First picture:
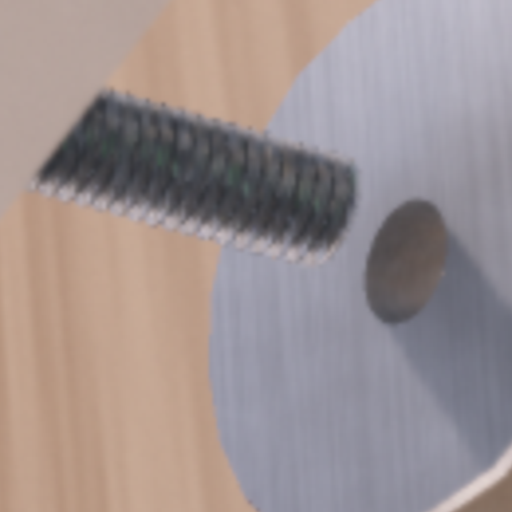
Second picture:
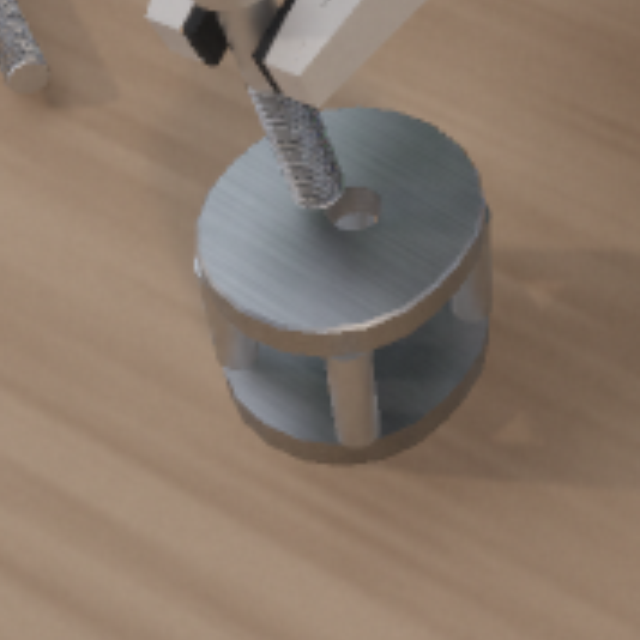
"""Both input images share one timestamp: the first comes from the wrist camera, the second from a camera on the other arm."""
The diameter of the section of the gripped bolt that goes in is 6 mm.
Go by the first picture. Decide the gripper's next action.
Swing the gripped bolt's tail end 4.0° toward the bottom of the picture and 8.4° toward the viewer, pivoting on its leading end. Shift the gripped bolt 2 mm toward the bottom of the picture and 3 mm toward the viewer. Then slide it straight in.
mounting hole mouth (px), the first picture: (404, 262)
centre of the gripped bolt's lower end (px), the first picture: (330, 213)
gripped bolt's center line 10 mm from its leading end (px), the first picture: (151, 163)
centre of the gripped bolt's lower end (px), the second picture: (319, 190)
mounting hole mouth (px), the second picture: (354, 208)
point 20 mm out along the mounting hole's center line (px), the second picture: (339, 81)
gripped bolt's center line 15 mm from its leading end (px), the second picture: (281, 95)
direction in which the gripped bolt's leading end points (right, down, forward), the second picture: [0.11, 0.66, 0.74]
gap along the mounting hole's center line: 3 mm
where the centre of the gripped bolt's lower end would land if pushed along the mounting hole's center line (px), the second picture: (321, 206)
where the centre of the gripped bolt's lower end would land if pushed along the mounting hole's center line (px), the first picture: (376, 222)

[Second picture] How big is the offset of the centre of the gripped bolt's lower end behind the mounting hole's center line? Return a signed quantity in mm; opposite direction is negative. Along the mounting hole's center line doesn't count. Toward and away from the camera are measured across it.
1

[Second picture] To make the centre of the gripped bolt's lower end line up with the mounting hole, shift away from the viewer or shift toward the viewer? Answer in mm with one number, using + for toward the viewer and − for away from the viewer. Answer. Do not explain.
1

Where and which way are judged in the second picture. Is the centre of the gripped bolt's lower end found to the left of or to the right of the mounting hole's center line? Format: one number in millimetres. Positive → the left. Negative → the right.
3
